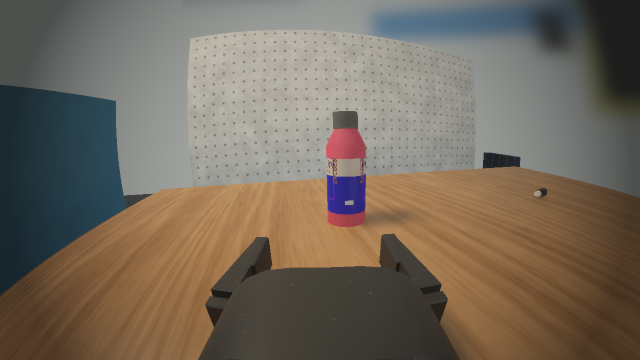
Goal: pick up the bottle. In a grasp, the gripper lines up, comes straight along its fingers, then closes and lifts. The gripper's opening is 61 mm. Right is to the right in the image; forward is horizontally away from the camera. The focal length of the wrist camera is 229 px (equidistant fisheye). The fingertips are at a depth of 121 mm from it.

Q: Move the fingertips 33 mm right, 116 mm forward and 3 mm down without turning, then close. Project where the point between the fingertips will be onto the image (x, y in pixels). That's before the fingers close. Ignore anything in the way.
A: (354, 197)

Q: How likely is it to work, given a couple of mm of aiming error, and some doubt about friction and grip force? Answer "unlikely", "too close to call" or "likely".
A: unlikely

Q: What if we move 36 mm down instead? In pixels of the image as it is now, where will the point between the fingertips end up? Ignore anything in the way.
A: (326, 300)

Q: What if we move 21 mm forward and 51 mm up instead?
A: (322, 153)

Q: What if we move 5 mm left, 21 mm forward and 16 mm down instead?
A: (317, 258)

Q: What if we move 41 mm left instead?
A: (252, 251)

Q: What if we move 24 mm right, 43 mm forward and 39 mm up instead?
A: (357, 167)

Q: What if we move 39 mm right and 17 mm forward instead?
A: (386, 235)
